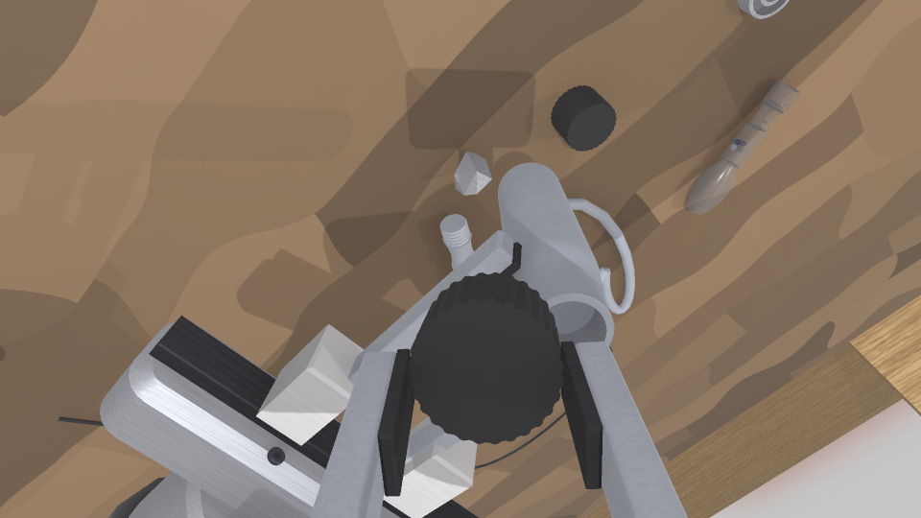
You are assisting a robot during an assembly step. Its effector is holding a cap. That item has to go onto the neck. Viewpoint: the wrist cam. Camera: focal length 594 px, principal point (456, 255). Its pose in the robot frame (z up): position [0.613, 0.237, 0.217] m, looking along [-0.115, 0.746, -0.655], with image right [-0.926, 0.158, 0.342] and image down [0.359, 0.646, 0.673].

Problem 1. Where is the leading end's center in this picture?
(489, 337)

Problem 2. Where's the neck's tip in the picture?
(570, 333)

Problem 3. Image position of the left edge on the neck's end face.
(526, 340)

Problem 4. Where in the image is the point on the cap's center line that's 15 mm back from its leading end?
(485, 371)

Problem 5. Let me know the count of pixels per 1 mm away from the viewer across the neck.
4.2

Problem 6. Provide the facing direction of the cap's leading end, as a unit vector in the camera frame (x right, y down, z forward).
[0.10, -0.22, 0.97]

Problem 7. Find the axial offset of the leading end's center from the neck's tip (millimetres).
11.7 mm

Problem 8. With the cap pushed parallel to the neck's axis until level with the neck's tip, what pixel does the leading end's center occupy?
(488, 305)

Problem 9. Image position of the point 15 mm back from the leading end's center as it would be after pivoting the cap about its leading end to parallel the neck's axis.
(493, 388)

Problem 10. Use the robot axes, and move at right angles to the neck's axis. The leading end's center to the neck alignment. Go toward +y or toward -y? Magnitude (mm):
+y, 8.0 mm

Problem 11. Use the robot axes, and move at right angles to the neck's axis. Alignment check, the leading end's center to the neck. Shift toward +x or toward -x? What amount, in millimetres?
-x, 13.6 mm

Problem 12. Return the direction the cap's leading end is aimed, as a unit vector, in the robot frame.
[-0.29, 0.60, -0.75]

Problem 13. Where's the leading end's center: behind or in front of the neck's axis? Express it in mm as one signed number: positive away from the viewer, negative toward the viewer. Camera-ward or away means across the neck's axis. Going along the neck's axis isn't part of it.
-9.5

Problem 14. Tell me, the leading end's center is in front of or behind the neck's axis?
in front

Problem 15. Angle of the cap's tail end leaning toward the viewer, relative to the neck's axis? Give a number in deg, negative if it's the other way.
12

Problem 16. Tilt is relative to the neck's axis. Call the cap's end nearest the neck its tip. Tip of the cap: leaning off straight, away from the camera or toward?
Away

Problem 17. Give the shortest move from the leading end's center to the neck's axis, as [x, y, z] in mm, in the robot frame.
[-13.6, 8.0, 8.1]

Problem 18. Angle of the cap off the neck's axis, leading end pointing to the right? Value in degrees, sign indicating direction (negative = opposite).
2

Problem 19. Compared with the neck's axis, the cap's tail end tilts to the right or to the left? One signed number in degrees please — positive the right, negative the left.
-2

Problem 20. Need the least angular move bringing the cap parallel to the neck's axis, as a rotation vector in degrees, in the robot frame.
[-12, -3, 2]
